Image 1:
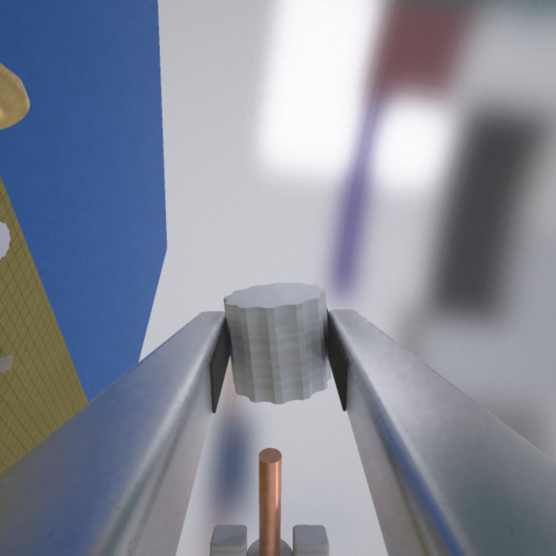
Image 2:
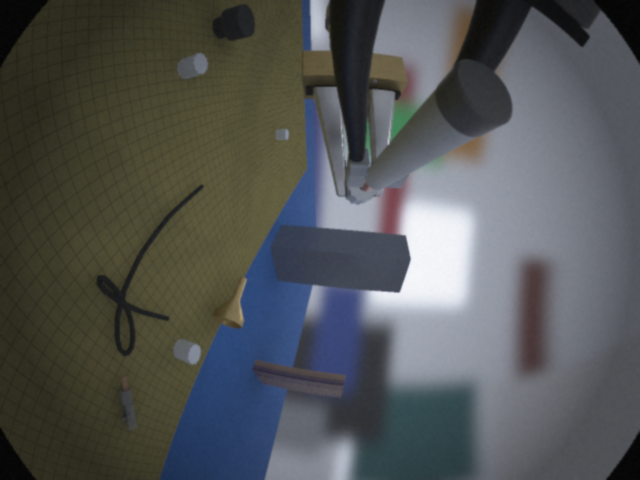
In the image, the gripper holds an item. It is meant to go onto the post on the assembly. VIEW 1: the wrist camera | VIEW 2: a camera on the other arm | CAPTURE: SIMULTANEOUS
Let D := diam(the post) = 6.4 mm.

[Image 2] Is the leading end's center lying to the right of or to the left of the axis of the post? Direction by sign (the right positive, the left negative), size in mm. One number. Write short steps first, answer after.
Leading end at (363, 186), post at (365, 187)
Gap along the axis ≈ 25.6 mm
Pushed straight on, it lands at (369, 181)
Its miss has a component of 4.0 px to the right
Scale that way ≈ 1.38 px/mm
Offset = 4.0 / 1.38 = 2.9 mm
Answer: 2.9

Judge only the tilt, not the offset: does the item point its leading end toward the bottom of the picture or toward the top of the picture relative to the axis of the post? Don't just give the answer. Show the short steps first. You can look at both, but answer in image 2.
Leading end at (363, 186)
20 mm back along its center line: (357, 191)
If it were straight, that would be at (359, 190)
The difference has a component of 1.4 px toward the bottom of the picture
At about 1.09 px/mm, that's 1.4 / 1.09 = 1.3 mm
Its back end leans asin(1.3 / 20) = 4° that way, so its leading end points toward the top of the picture
Answer: Up

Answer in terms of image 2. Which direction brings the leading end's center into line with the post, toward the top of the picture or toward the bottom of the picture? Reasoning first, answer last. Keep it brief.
Leading end at (363, 186), post at (365, 187)
Gap along the axis ≈ 25.6 mm
Pushed straight on, it lands at (369, 181)
Its miss has a component of 6.2 px toward the top of the picture
Scale that way ≈ 1.38 px/mm
Offset = 6.2 / 1.38 = 4.5 mm
Answer: Down

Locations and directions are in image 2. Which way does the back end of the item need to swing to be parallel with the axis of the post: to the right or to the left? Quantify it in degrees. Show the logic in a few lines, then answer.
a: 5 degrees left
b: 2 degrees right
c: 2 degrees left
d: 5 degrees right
Leading end at (363, 186)
20 mm back along its center line: (357, 191)
If it were straight, that would be at (359, 190)
The difference has a component of 2.1 px to the left
At about 1.09 px/mm, that's 2.1 / 1.09 = 1.9 mm
Its back end leans asin(1.9 / 20) = 5° that way, so its leading end points to the right
Answer: d
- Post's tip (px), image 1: (270, 455)
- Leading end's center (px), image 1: (282, 379)
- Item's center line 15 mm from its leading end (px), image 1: (276, 322)
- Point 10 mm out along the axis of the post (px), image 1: (270, 423)
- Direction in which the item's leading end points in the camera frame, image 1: [0.09, 0.98, 0.20]
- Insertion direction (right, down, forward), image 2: [-0.01, 0.10, -0.99]
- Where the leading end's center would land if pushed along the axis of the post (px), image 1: (281, 466)

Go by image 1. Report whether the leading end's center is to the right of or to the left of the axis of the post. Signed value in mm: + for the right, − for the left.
3.0

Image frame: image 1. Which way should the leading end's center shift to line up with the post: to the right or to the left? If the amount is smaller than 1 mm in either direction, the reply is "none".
Left
